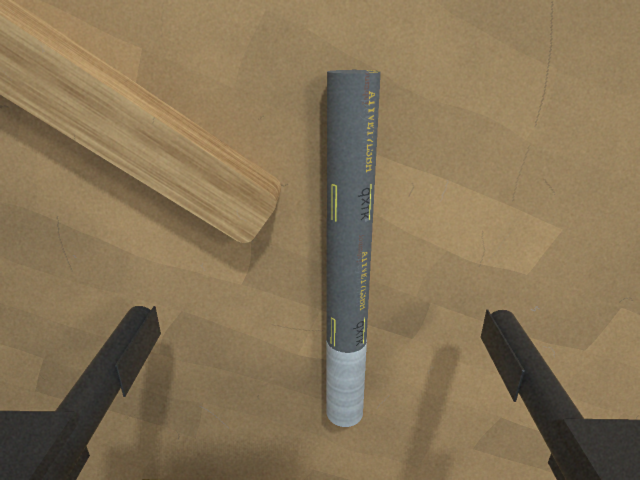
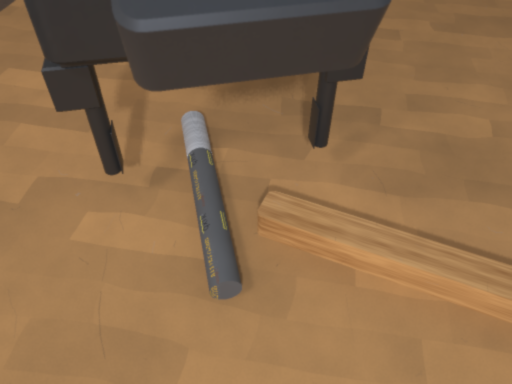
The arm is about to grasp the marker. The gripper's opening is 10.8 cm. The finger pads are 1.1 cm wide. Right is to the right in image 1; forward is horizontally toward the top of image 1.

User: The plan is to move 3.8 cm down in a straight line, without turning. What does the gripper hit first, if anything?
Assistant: The table
